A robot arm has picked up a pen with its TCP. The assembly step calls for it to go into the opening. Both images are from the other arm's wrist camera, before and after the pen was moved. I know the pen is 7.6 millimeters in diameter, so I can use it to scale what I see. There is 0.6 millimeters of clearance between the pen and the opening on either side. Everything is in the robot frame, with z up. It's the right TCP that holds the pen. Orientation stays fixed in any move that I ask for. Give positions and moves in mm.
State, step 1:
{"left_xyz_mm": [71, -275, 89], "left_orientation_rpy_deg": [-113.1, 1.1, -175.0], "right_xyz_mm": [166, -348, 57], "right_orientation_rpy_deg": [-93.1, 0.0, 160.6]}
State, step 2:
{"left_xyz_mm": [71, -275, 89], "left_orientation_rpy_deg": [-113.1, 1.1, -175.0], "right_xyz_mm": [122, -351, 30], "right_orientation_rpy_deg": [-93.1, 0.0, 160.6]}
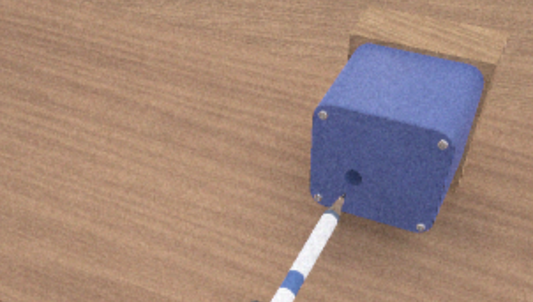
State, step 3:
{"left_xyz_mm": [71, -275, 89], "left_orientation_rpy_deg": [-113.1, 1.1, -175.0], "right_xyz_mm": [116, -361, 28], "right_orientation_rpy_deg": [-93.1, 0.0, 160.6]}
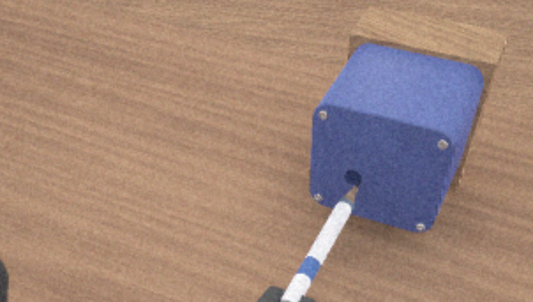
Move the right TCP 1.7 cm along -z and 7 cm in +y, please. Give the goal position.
[116, -291, 11]
